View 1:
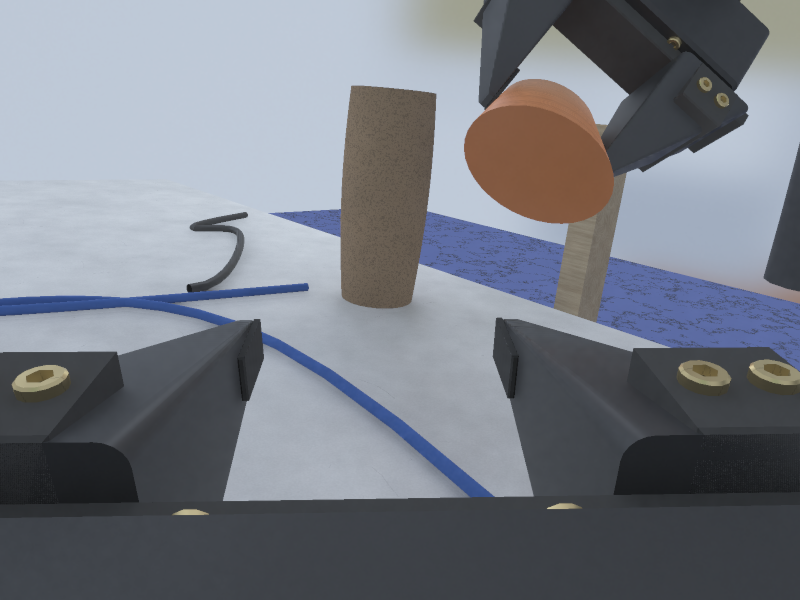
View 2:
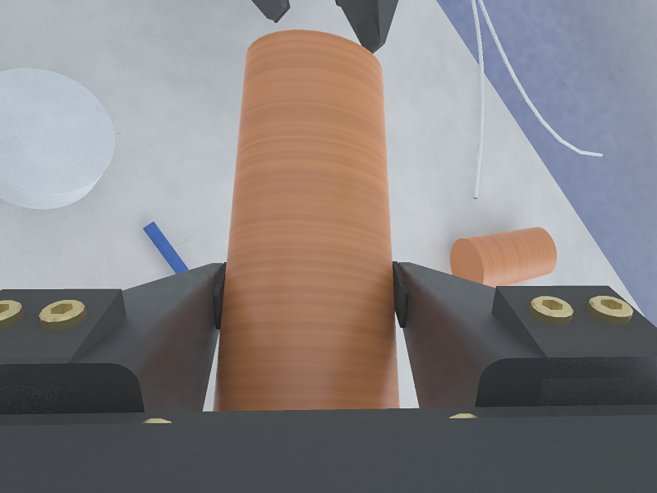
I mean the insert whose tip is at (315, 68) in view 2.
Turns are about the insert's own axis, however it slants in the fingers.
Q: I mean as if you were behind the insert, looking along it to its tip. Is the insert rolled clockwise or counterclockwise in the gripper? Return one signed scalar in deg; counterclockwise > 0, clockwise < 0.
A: -14
